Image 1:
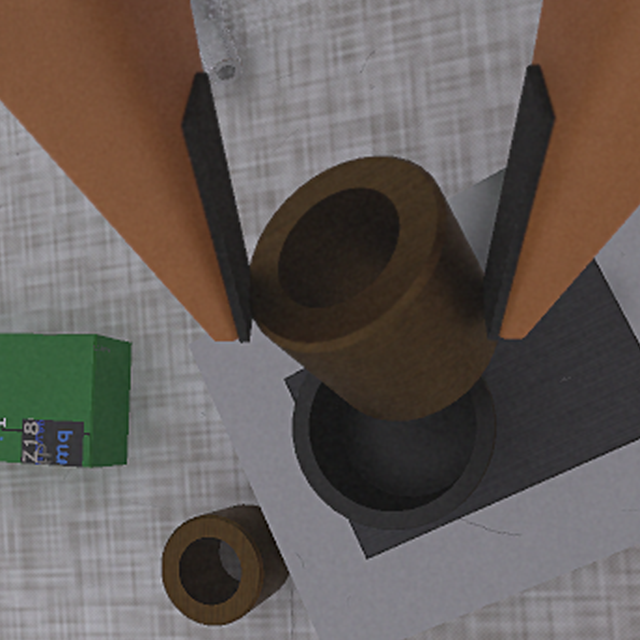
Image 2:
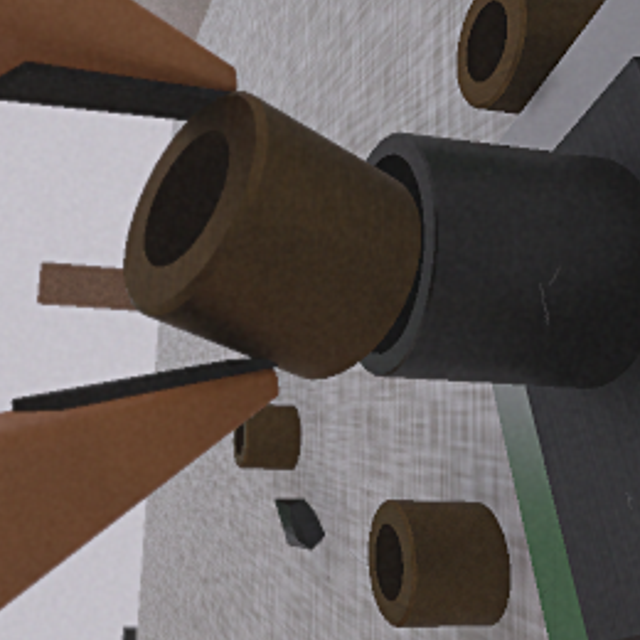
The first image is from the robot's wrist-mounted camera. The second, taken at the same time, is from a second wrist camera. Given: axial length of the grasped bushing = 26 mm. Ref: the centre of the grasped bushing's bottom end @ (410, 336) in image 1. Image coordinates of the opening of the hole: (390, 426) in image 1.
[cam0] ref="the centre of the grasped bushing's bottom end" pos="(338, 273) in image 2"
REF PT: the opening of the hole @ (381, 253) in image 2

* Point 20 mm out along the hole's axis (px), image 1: (369, 425)
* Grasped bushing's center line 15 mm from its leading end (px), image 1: (371, 289)
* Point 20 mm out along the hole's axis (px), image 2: (260, 242)
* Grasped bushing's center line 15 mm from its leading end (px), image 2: (253, 231)
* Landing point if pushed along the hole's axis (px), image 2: (420, 280)
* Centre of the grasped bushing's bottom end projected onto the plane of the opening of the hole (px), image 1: (418, 346)
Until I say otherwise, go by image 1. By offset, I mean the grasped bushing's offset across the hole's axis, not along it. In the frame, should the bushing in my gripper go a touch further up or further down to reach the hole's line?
down
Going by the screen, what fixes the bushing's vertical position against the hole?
Bring it lower
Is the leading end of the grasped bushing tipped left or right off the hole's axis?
Right
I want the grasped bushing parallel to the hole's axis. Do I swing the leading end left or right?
Left
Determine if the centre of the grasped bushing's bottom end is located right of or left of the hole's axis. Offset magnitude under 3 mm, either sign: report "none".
Right
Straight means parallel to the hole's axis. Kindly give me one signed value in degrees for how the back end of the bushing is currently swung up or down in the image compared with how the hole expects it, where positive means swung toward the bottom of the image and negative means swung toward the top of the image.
-20°
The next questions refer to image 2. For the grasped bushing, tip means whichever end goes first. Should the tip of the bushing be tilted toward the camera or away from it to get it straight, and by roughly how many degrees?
Toward the camera, 18°
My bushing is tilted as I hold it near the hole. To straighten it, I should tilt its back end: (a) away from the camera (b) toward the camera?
a
